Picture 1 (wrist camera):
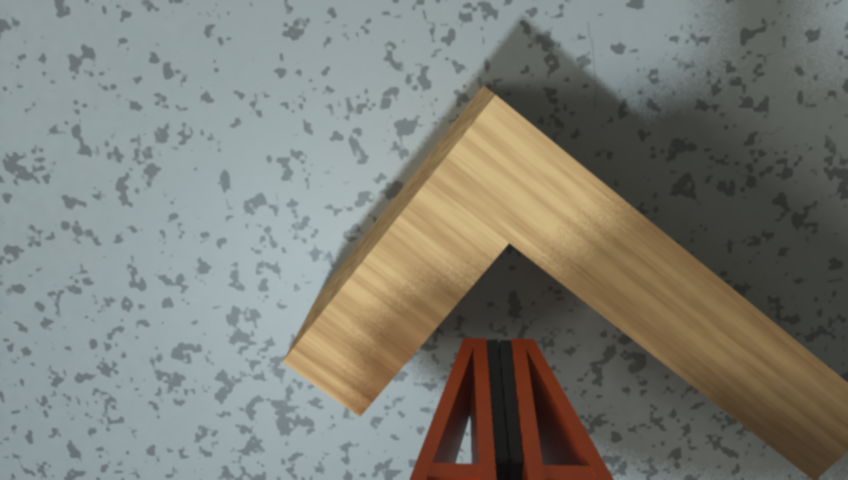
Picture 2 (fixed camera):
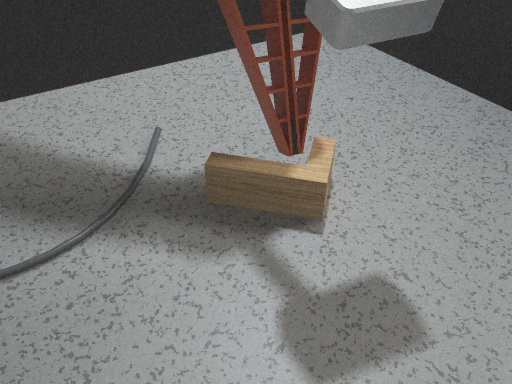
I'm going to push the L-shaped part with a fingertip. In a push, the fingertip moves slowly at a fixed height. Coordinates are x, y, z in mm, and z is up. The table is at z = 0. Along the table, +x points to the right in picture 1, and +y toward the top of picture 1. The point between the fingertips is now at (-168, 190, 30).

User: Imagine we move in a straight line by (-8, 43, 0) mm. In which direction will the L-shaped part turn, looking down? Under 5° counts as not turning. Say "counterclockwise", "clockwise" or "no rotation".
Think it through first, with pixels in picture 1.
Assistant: The push goes from (495, 373) to (456, 134).
In picture 1, it goes mostly up.
The center of mass is at (561, 271). Projected to the push's height, it's at (573, 293).
The push's line passes left of the center of mass.
Pushing up, left of the center of mass, turns it clockwise.
Answer: clockwise

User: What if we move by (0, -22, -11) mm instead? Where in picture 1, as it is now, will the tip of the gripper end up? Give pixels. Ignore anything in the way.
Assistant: (489, 445)

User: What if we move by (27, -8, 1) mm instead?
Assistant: (641, 415)

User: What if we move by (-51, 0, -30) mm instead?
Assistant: (263, 311)
